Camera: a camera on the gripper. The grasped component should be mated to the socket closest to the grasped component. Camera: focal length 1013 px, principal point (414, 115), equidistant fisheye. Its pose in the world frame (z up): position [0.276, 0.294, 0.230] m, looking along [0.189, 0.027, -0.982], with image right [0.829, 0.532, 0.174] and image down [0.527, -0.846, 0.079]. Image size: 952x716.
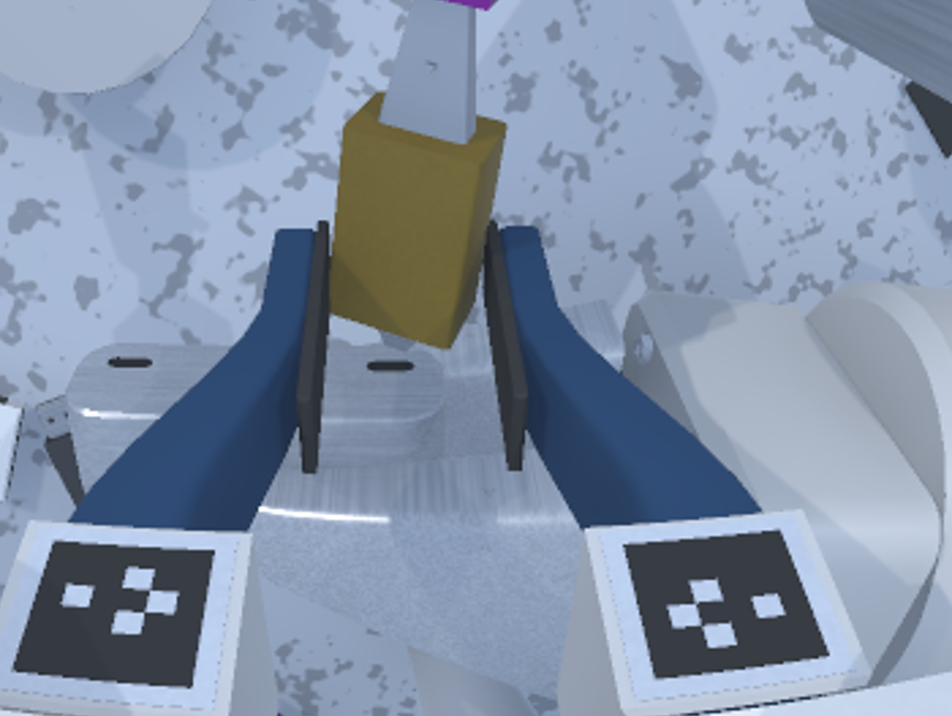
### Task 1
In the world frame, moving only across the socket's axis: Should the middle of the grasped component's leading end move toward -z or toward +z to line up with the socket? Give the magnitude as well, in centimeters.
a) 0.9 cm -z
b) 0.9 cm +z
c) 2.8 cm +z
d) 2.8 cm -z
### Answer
a

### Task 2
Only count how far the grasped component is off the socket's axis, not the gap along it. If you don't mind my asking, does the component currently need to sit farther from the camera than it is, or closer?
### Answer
farther

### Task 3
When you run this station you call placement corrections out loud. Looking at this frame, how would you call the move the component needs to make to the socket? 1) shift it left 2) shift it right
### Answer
1

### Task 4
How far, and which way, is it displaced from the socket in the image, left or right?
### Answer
1 mm right

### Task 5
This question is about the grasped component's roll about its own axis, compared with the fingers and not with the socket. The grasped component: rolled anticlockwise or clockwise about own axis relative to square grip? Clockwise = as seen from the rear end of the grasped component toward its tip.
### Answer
clockwise

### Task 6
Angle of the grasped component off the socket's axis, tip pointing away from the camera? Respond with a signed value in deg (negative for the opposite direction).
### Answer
8

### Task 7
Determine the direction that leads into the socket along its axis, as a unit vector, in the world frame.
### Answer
[0.56, -0.80, -0.23]

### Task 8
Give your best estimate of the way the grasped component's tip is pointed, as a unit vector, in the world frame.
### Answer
[0.45, -0.81, -0.37]

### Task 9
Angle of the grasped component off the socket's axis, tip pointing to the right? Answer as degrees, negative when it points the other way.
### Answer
-7

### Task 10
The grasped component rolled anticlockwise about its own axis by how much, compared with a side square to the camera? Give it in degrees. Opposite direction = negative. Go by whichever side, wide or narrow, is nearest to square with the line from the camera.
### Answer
-15

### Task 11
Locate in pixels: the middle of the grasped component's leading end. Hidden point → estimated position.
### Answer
(396, 347)

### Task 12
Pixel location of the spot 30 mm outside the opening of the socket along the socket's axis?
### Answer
(388, 165)

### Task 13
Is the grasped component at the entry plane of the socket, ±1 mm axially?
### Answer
no

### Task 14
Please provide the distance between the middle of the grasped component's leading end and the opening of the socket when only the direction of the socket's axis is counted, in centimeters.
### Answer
0.9 cm

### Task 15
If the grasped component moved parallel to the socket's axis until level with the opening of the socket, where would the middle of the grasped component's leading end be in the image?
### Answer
(396, 403)

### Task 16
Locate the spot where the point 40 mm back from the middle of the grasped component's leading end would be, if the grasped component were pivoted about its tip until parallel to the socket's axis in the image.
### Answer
(394, 39)

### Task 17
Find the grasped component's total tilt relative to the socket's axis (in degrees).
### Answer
10°
